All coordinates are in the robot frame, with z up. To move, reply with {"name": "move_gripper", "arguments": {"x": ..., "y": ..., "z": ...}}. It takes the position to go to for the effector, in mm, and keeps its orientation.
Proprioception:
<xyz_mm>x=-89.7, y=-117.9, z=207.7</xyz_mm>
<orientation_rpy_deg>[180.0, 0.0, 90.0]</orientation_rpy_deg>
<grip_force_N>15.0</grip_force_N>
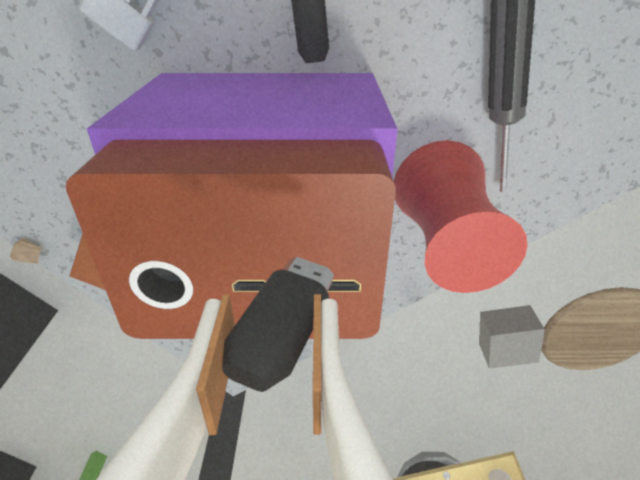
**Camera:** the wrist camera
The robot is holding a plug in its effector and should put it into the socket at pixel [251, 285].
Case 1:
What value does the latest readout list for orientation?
[180.0, 0.0, 90.0]
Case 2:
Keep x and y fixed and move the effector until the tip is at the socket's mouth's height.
{"name": "move_gripper", "arguments": {"x": -89.7, "y": -117.9, "z": 176.4}}
